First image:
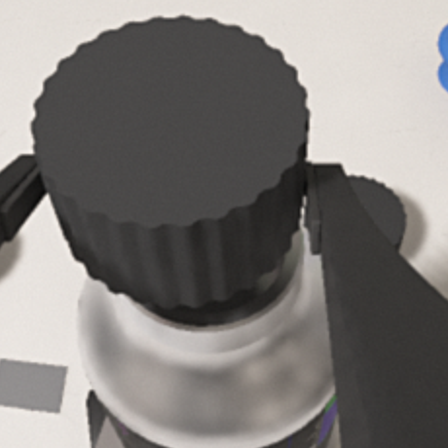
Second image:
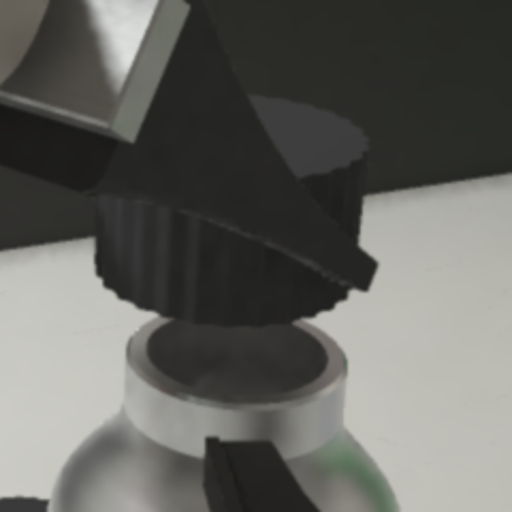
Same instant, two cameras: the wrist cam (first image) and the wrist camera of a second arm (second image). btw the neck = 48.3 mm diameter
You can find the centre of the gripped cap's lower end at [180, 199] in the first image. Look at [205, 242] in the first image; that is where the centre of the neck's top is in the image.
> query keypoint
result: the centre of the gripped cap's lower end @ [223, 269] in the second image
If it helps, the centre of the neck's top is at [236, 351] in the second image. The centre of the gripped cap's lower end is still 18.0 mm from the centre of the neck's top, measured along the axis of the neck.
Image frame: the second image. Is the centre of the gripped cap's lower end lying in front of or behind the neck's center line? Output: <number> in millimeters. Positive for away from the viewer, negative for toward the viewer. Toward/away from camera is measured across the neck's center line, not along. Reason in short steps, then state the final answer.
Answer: The second image: bottom at [223, 269], neck at [236, 351]
The first image: bottom at [180, 199], neck at [205, 242]
Let g be the gap along the axis, d the offset away from the second image's camera, and s the offset to the right in the second image
s ≈ -4.0 mm
In the second image it looks 17.2 mm out along the axis: 0.89 g + 0.46 d = 17.2
In the first image it looks 10.2 mm out along the axis: 0.53 g + 0.76 d + 0.37 s = 10.2
Solving: g = 17.8 mm, d = 3.0 mm
=> 3.0
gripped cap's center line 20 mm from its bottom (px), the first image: [172, 143]
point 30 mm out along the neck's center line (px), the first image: [198, 167]
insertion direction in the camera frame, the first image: [-0.03, 0.72, 0.69]
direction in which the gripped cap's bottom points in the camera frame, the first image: [-0.03, 0.72, 0.69]
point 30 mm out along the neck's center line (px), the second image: [245, 223]
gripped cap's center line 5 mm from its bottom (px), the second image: [225, 248]
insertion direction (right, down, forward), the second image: [-0.03, 0.92, 0.39]
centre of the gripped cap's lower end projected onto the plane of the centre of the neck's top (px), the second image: [218, 344]
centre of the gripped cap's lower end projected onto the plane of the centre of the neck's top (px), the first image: [186, 241]
